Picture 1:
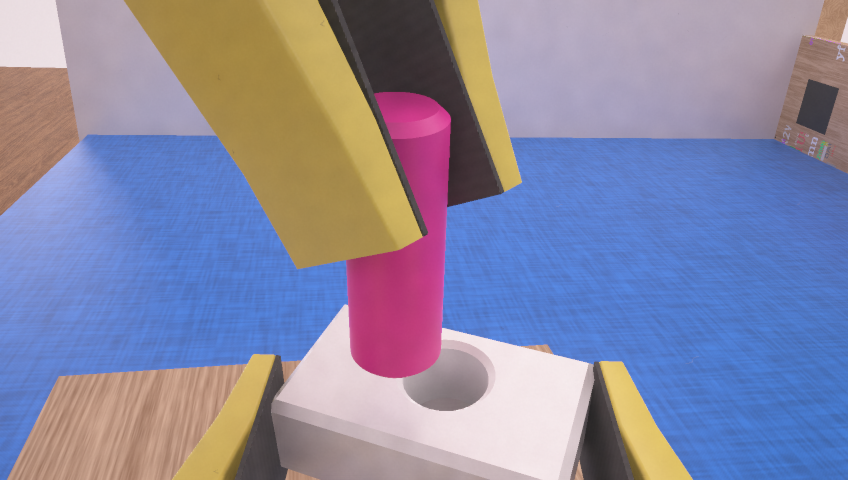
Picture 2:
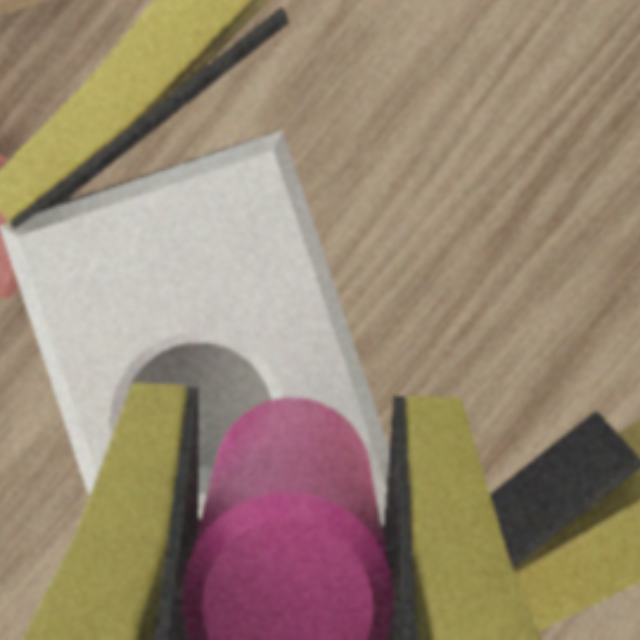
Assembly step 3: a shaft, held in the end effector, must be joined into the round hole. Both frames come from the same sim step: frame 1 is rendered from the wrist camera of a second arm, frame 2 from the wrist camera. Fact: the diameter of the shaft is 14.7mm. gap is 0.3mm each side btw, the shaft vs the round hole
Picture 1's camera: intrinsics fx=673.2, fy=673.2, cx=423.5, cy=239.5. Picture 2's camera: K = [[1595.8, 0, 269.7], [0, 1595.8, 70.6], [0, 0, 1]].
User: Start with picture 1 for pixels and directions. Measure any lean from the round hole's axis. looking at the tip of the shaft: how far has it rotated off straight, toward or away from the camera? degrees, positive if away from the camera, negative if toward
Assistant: -2.3°
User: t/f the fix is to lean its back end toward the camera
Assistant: true
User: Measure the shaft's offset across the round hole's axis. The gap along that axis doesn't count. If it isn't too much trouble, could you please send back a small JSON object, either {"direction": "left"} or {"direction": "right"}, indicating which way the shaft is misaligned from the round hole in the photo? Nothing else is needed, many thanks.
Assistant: {"direction": "left"}
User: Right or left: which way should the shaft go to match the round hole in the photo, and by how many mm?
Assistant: Right, 8.3 mm
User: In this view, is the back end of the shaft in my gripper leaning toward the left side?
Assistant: No
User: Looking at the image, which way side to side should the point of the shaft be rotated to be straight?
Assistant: Right
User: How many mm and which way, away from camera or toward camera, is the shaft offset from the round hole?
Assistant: 4.8 mm toward the camera.
